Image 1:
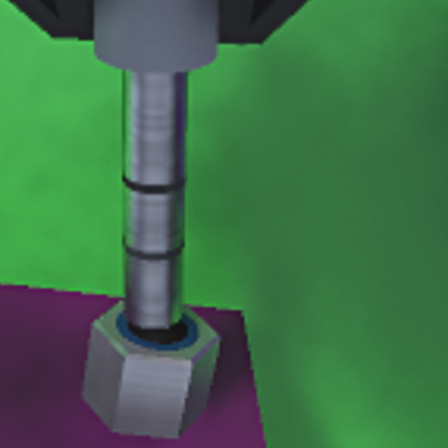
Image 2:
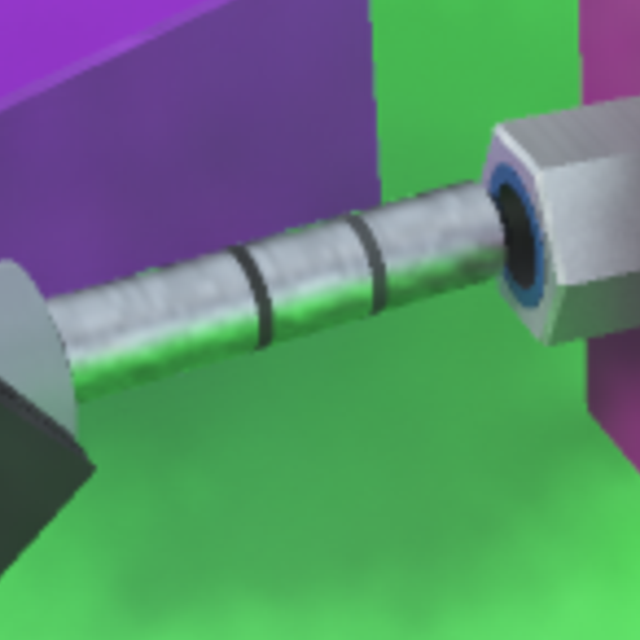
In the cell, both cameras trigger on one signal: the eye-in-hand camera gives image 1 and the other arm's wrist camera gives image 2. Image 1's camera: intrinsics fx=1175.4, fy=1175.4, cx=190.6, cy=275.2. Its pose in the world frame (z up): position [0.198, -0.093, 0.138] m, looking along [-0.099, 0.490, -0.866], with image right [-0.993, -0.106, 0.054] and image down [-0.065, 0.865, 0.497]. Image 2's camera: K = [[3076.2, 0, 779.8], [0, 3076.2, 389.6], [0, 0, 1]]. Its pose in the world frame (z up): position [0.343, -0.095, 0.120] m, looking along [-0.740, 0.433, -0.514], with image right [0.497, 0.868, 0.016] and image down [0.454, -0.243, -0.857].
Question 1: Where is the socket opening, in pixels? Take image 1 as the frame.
(157, 327)
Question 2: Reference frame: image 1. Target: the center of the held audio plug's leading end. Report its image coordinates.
(152, 319)
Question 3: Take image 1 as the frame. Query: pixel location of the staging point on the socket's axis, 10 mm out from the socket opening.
(172, 248)
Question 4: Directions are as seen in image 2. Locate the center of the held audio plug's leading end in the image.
(493, 225)
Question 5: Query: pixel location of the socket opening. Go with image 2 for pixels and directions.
(516, 236)
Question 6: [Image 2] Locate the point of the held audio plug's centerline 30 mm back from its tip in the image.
(34, 359)
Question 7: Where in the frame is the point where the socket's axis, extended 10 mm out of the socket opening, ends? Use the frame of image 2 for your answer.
(364, 268)
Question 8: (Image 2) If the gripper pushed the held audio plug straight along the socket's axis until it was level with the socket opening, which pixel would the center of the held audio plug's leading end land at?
(521, 219)
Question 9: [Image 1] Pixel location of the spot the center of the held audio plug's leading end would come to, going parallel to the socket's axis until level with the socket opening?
(150, 334)
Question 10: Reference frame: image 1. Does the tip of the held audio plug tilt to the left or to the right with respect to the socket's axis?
right
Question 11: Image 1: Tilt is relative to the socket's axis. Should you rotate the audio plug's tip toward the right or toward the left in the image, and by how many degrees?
Toward the left, 8.0°
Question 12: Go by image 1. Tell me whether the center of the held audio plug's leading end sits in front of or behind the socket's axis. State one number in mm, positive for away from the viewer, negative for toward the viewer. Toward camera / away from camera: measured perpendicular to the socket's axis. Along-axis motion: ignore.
-1.7
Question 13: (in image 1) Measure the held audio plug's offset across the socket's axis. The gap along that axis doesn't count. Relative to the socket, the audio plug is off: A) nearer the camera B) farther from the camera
A
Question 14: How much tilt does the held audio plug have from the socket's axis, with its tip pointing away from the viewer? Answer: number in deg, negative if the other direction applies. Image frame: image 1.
0.8
